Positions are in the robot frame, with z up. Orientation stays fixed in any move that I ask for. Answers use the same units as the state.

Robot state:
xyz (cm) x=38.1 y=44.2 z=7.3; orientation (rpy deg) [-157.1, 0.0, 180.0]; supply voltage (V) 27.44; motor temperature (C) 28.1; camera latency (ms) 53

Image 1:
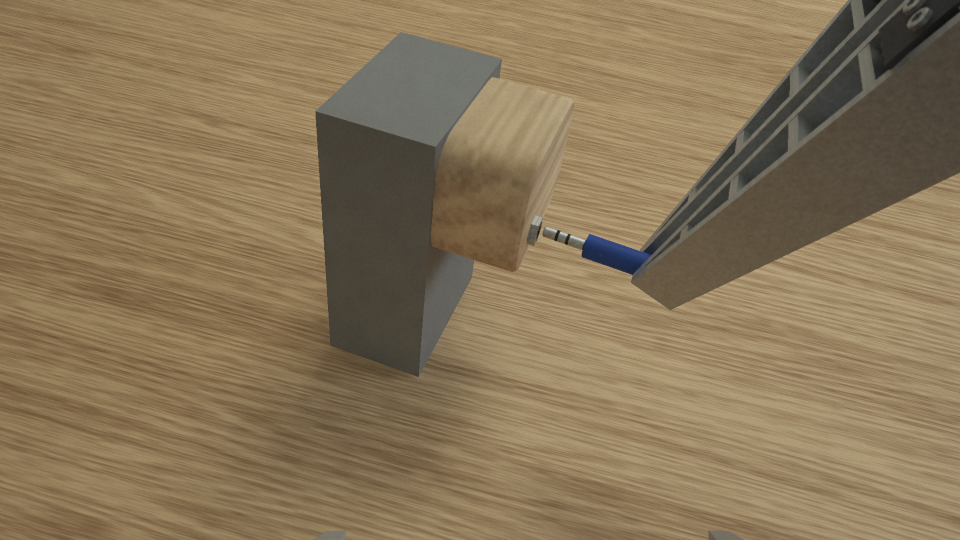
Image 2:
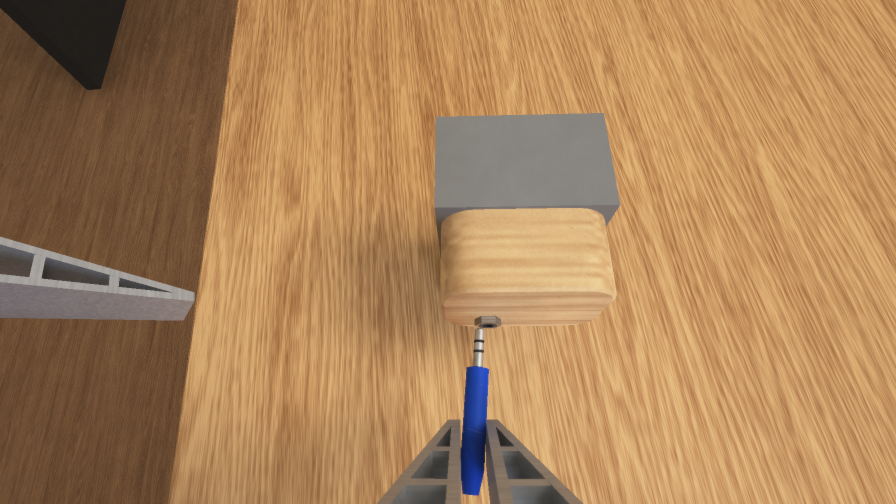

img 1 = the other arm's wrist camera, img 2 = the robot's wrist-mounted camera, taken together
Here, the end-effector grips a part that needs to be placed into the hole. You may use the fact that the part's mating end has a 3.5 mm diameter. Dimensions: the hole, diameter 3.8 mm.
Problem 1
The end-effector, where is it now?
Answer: x=38.1 y=44.2 z=7.3
